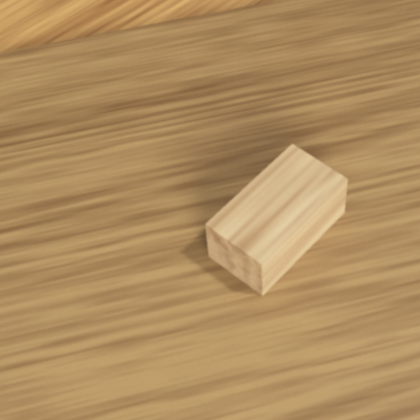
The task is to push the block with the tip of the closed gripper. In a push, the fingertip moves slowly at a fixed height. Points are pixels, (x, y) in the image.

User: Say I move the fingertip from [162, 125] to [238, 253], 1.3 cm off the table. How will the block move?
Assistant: It slides, and turns counterclockwise by about 45° (seen from above).
